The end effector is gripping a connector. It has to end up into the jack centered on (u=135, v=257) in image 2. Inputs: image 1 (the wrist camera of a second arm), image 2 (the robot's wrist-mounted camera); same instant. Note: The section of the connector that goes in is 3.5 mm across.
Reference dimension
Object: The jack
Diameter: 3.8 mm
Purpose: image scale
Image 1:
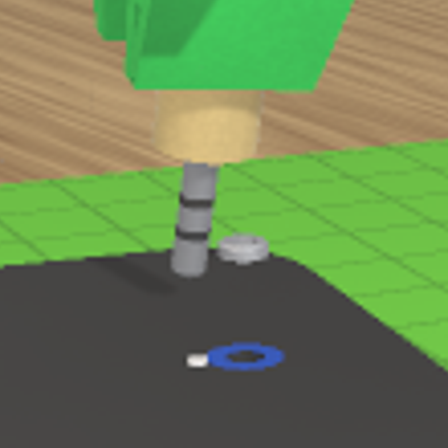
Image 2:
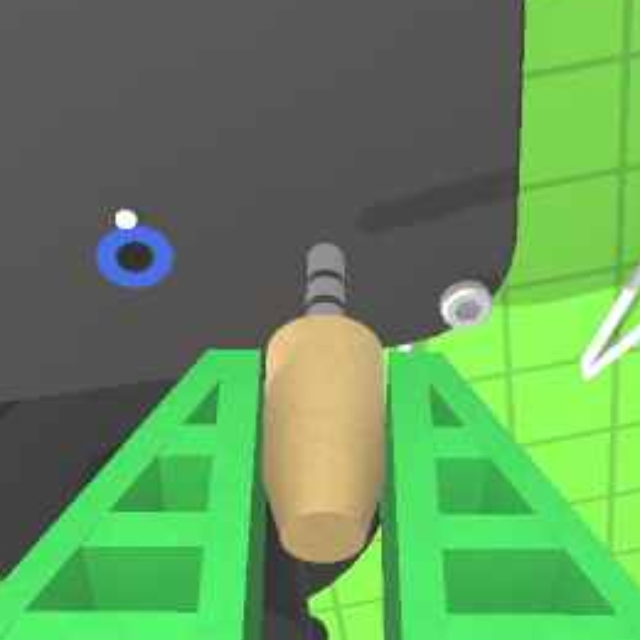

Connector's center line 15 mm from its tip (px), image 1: [205, 136]
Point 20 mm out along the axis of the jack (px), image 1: [250, 155]
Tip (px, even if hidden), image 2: [325, 253]
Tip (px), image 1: [187, 273]

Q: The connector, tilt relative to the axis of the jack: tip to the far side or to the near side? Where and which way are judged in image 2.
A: Near side
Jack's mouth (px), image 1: [244, 357]
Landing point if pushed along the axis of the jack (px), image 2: [322, 234]
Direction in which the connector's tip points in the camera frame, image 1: [-0.17, 0.96, 0.21]
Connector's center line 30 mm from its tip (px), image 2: [323, 496]
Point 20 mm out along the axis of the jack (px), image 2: [139, 396]
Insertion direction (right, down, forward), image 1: [-0.06, 0.99, 0.13]

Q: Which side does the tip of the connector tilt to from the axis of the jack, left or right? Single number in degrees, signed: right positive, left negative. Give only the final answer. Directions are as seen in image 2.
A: 8

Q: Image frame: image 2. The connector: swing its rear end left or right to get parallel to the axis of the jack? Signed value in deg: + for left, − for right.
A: -8
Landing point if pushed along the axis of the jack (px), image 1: [186, 302]

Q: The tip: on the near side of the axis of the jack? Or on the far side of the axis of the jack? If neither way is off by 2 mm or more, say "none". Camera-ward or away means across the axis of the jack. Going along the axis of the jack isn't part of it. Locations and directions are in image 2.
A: none

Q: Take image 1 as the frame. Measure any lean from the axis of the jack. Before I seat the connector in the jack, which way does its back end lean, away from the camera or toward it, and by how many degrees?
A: Toward the camera, by 6 degrees.
